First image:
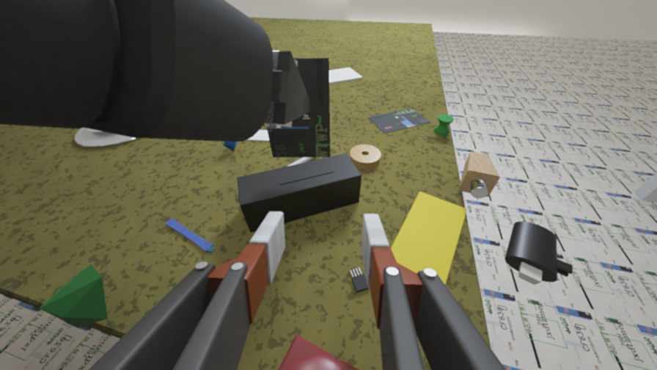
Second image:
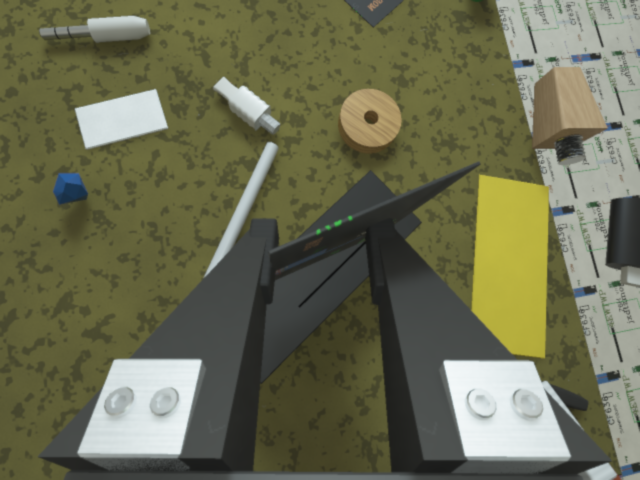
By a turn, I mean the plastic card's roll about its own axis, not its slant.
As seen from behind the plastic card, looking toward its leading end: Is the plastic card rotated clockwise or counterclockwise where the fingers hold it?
counterclockwise
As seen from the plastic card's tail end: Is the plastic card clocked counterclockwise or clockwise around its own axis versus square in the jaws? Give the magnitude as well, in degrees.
counterclockwise, 25°
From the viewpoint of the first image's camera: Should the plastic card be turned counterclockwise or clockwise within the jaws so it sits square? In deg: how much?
clockwise, 25°
